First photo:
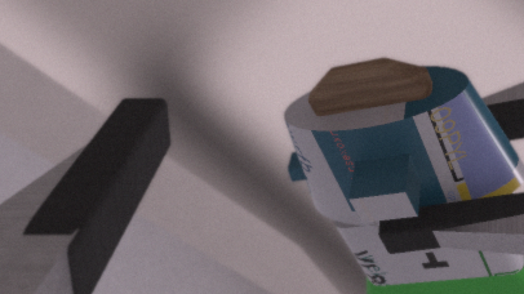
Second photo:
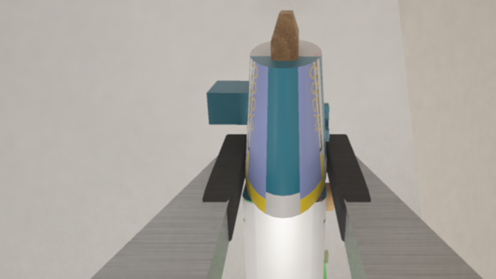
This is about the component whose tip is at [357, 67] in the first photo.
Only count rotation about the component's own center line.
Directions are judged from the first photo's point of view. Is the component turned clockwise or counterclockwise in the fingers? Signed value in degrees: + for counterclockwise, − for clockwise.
-2
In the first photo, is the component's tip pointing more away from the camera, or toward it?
toward
